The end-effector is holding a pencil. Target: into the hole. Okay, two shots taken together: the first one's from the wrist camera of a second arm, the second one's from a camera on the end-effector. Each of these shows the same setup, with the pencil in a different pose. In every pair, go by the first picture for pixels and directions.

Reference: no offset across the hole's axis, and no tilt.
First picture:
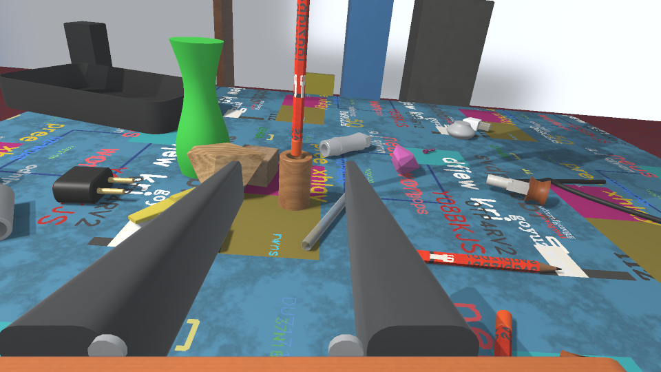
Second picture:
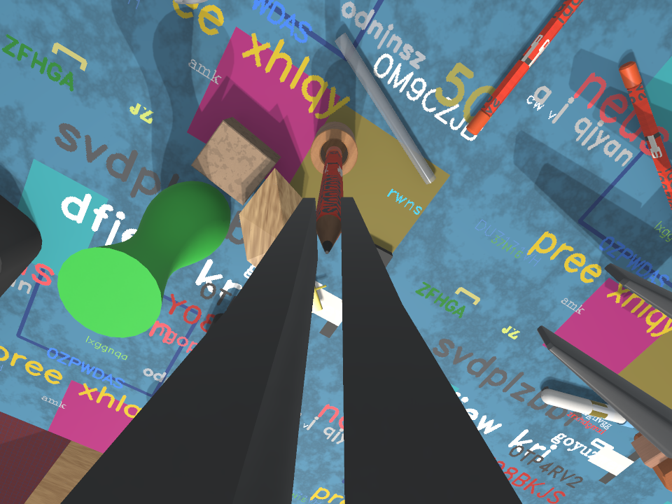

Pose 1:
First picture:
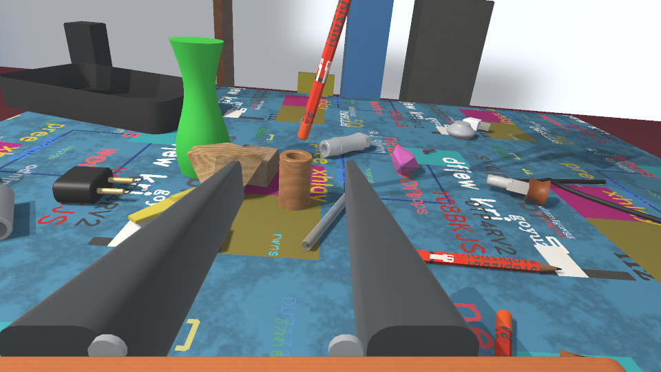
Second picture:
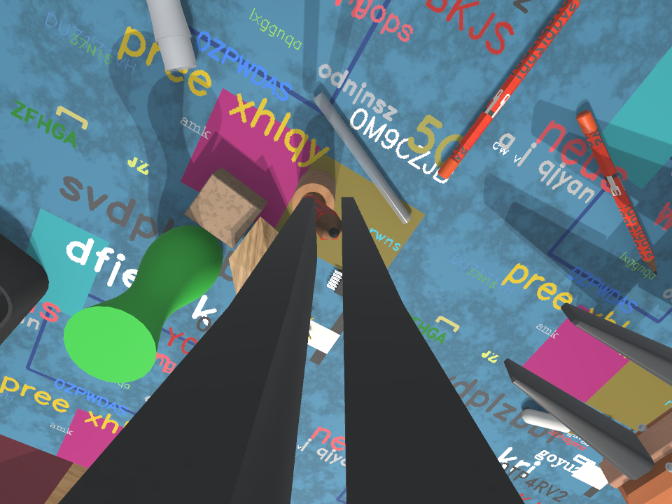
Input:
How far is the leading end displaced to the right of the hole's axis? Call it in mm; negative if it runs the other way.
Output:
3.9
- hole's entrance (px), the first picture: x=296, y=155
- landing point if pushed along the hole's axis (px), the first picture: x=301, y=153

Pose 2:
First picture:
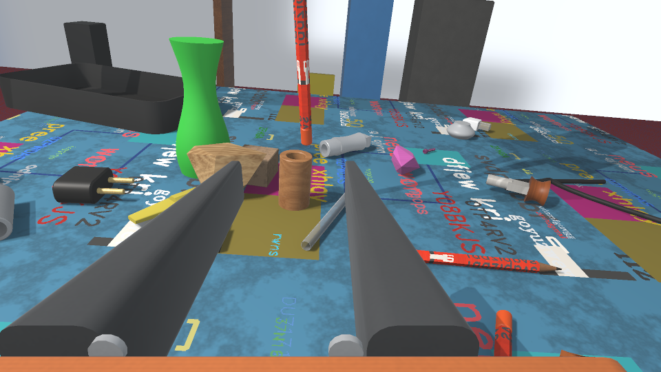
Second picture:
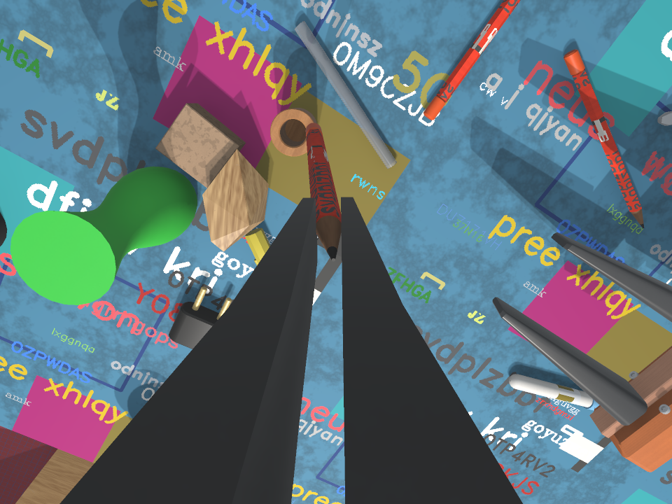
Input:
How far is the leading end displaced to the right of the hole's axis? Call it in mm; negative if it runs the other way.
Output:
7.5
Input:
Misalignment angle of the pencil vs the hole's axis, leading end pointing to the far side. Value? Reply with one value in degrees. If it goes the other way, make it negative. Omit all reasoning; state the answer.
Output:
7
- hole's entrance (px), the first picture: x=296, y=155
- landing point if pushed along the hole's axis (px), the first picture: x=305, y=160

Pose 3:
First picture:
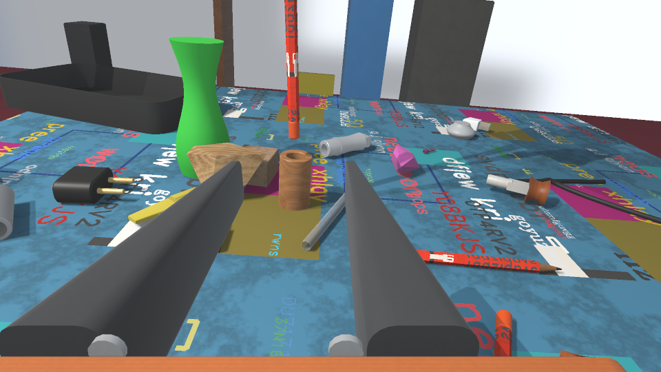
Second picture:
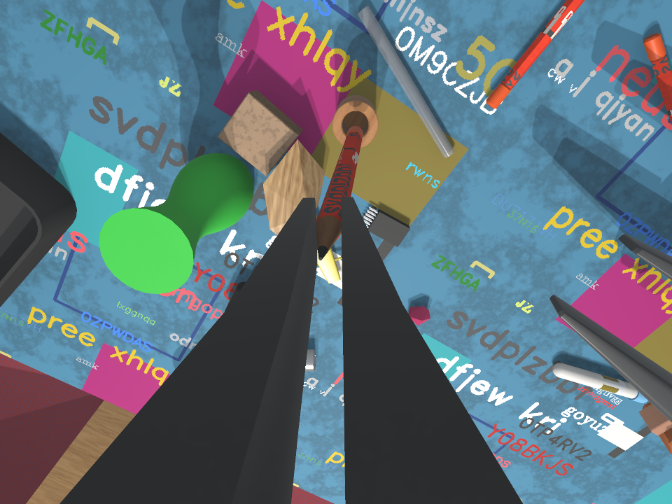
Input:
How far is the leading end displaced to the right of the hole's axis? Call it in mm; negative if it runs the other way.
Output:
-2.0
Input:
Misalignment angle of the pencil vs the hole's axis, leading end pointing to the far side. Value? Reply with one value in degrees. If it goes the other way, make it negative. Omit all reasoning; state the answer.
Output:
-1
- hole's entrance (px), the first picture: x=296, y=155
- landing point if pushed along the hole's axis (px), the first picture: x=293, y=155

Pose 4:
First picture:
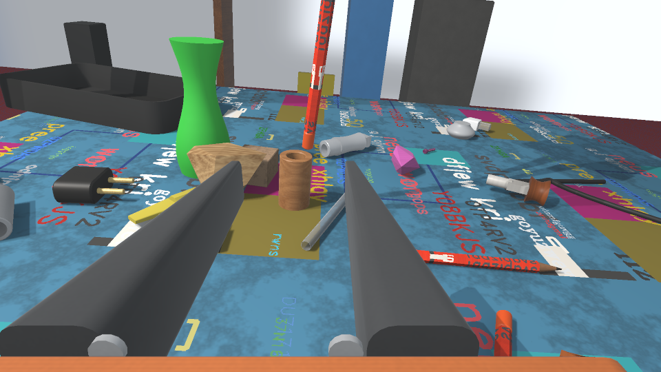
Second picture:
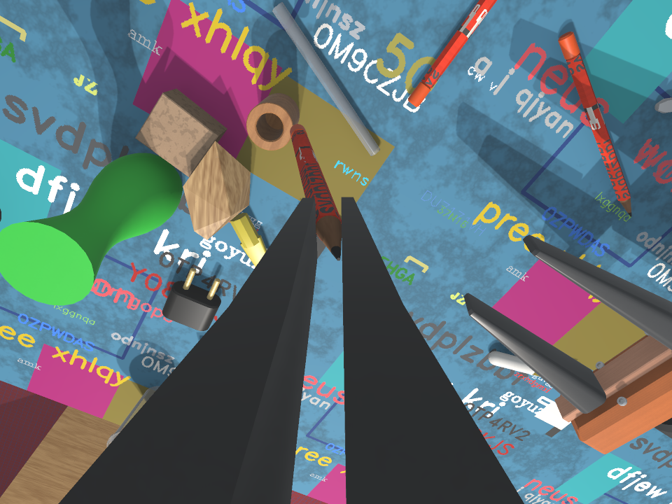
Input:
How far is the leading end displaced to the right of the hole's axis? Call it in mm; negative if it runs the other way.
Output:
8.1
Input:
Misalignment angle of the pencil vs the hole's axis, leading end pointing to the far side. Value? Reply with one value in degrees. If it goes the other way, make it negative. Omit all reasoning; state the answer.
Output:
8
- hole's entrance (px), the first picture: x=296, y=155
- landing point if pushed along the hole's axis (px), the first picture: x=306, y=163

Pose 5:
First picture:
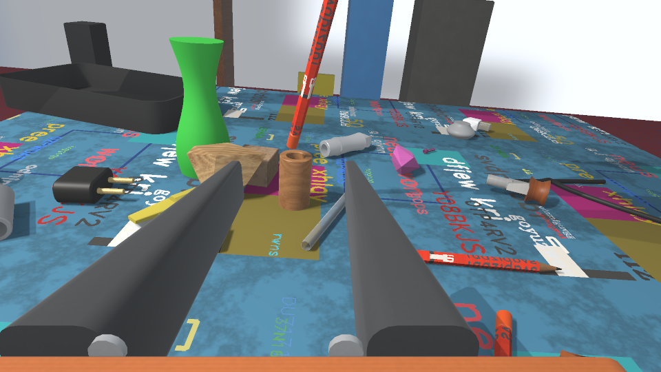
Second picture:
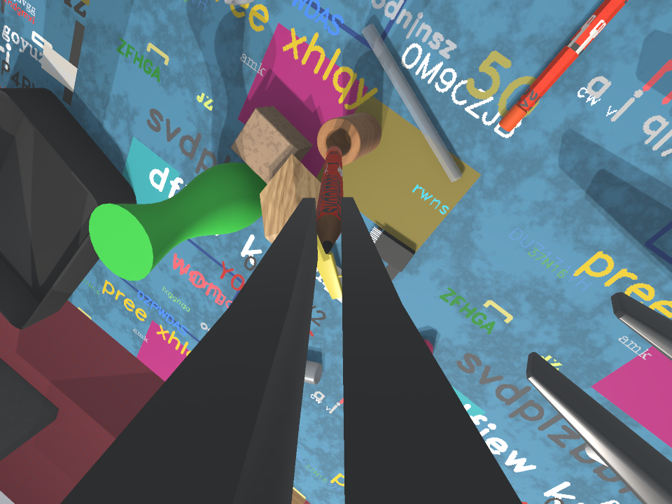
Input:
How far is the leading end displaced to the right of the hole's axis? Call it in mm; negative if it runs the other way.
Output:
-3.7
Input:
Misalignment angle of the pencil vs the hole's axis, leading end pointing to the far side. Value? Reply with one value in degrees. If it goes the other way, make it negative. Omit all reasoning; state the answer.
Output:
19
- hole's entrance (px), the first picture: x=296, y=155
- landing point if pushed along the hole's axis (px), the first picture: x=291, y=156
